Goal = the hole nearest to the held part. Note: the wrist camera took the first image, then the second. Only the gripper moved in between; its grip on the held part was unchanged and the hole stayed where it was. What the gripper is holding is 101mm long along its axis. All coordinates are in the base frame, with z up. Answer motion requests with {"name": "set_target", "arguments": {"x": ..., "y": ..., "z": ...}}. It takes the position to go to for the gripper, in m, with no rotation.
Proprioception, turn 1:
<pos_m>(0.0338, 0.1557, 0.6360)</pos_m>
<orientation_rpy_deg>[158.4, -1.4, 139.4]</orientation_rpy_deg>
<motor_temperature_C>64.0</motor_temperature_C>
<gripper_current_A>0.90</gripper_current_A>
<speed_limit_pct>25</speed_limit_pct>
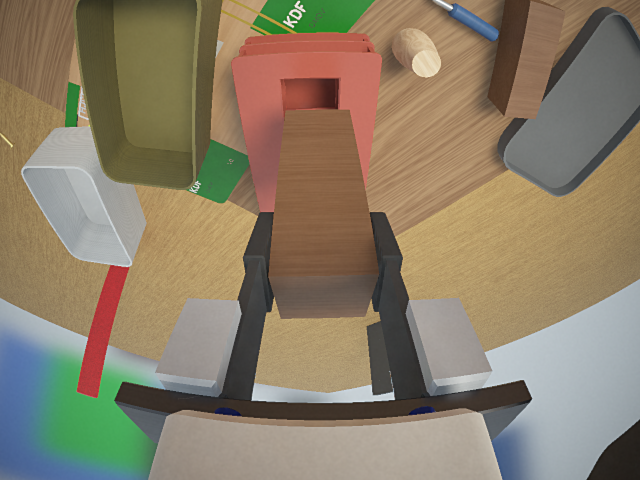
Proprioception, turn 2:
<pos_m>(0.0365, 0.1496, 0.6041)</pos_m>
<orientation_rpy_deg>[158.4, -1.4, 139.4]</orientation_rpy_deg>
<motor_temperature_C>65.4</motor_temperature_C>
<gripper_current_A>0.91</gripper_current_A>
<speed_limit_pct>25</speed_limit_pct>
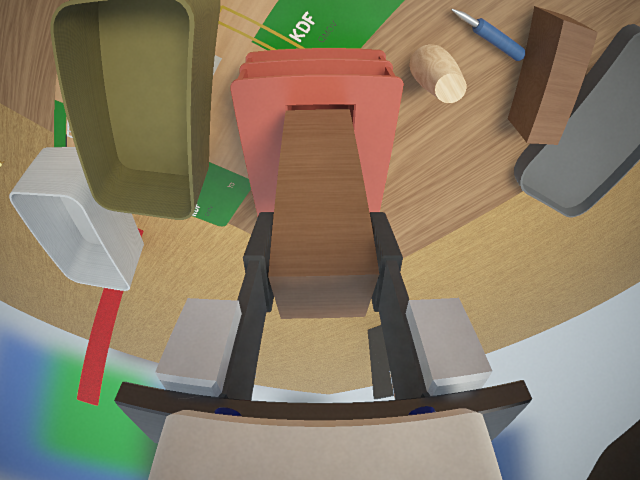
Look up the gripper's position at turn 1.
(0.0338, 0.1557, 0.6360)

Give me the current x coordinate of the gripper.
0.0365

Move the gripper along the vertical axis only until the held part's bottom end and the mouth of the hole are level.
{"name": "set_target", "arguments": {"x": 0.0365, "y": 0.1496, "z": 0.5987}}

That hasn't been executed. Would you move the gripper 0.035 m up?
{"name": "set_target", "arguments": {"x": 0.0365, "y": 0.1496, "z": 0.6391}}

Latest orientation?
[158.4, -1.4, 139.4]
